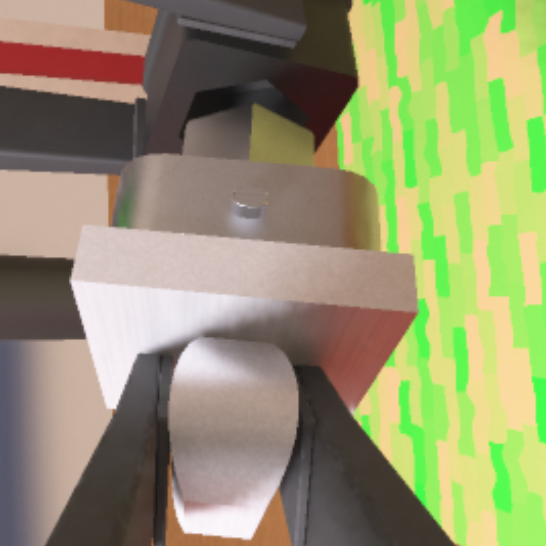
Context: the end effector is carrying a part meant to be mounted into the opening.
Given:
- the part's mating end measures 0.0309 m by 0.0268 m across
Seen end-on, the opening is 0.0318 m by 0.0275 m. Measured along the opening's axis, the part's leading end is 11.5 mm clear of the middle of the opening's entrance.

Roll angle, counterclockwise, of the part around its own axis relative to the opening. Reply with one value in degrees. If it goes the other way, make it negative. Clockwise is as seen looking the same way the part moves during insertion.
15
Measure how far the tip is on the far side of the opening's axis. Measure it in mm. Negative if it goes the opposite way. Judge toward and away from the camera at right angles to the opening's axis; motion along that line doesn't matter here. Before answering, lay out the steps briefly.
Tip at [247, 147], opening at [242, 126]
Gap along the axis ≈ 11.5 mm
Pushed straight in, it lands at [246, 109]
Its miss has a component of 17.4 px towards the camera
Scale that way ≈ 2.94 px/mm
Offset = 17.4 / 2.94 = 5.9 mm
=> -5.9
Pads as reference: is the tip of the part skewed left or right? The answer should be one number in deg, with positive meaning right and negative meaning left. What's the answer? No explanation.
4
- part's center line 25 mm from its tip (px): [240, 244]
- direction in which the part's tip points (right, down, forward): [0.09, -0.83, 0.55]
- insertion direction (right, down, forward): [0.01, -0.82, 0.57]
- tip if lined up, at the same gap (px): [243, 164]
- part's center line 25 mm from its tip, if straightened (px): [250, 243]
